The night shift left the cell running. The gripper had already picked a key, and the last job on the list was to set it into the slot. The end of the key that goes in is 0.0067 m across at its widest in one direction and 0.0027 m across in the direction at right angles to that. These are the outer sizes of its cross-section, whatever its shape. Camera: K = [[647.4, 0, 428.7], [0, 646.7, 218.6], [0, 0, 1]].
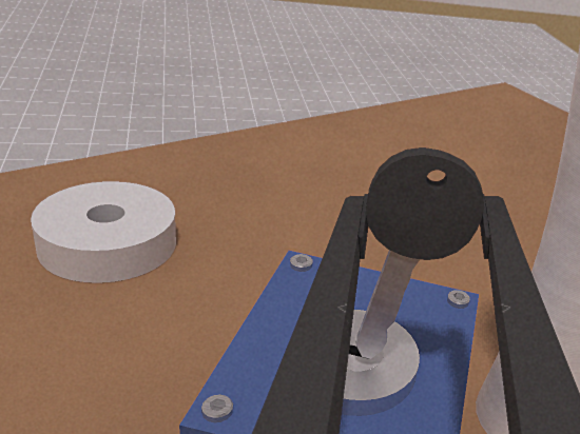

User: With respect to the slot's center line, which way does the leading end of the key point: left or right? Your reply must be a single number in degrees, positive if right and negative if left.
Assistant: -10

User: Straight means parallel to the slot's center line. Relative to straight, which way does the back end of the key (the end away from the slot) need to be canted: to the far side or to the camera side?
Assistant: Camera side

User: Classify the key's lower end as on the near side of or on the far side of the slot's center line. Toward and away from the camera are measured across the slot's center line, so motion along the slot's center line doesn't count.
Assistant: near side

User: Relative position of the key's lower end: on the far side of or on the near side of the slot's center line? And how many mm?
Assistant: near side, 3 mm

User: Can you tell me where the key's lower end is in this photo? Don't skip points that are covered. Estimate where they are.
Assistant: [366, 353]

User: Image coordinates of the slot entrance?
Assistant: [356, 351]

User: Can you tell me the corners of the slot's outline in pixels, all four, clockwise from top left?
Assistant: [342, 343], [372, 350], [369, 359], [339, 352]

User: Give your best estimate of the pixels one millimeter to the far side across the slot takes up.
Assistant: 3.0

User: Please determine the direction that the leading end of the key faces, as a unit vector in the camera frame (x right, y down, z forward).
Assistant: [-0.33, 0.84, 0.44]

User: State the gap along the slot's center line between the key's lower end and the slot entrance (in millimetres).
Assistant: 2 mm

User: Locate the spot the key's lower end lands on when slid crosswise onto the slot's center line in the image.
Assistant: [357, 343]

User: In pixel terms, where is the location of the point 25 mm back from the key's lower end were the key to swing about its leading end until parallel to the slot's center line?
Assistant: [381, 264]

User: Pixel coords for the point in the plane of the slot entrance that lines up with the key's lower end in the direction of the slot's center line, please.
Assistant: [365, 361]
